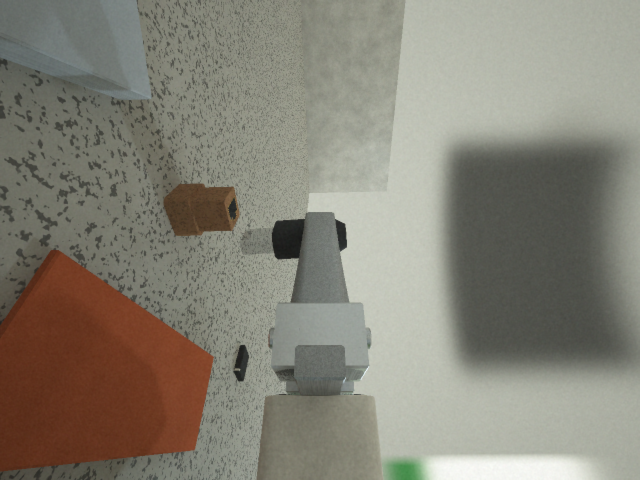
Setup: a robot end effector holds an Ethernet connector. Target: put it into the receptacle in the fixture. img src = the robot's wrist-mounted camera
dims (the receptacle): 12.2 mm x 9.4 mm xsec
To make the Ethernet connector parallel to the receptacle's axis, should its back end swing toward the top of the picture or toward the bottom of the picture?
Down
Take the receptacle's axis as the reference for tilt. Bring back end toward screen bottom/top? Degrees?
Toward screen bottom, 2°
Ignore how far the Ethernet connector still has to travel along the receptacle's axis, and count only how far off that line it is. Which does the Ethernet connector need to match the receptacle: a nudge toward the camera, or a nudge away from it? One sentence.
It needs a nudge away from the camera.
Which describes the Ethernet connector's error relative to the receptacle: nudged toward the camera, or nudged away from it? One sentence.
It's nudged toward the camera.
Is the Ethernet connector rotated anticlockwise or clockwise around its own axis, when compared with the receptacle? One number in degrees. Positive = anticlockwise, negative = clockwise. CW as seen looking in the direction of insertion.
-3
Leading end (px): (243, 241)
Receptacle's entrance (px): (232, 208)
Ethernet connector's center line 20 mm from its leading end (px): (287, 239)
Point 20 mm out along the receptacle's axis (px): (271, 207)
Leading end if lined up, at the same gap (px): (251, 208)
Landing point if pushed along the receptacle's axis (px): (222, 242)
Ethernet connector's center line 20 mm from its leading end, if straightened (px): (287, 240)
